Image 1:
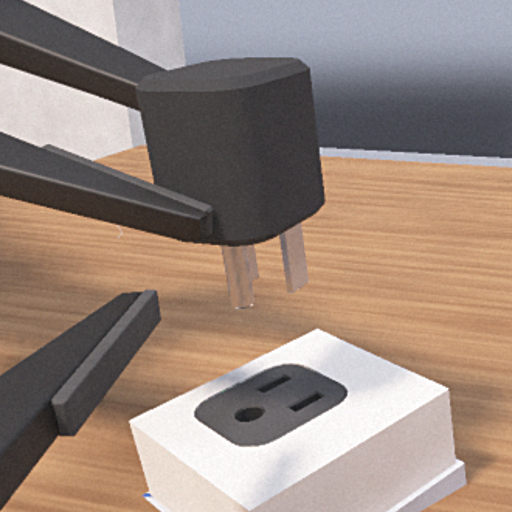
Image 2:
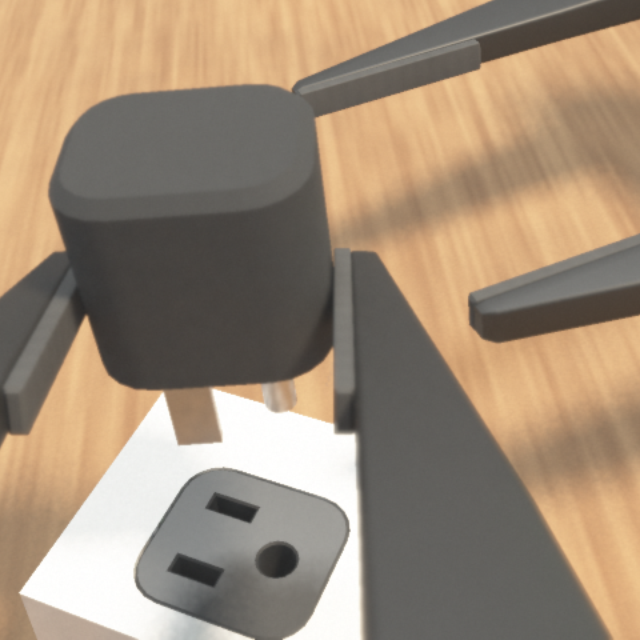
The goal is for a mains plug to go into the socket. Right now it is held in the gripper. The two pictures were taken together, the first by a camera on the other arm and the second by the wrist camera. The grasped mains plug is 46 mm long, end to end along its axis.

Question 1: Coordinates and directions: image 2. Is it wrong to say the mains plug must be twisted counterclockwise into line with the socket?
Yes
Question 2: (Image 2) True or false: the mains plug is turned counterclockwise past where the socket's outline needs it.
True
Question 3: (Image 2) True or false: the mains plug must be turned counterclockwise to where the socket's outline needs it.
False
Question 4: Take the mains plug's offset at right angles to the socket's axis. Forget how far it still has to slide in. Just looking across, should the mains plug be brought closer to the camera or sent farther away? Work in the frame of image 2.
closer
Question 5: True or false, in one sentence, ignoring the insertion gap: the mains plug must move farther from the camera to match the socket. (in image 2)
False, it must not move farther from the camera.
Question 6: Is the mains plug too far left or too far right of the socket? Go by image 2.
right
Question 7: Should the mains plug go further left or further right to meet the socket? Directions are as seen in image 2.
left
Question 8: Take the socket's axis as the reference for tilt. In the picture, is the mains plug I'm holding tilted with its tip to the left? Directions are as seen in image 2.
No
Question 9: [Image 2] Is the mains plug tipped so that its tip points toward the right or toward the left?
Its tip points toward the right.
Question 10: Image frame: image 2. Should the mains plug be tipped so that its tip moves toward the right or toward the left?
Its tip should move toward the left.
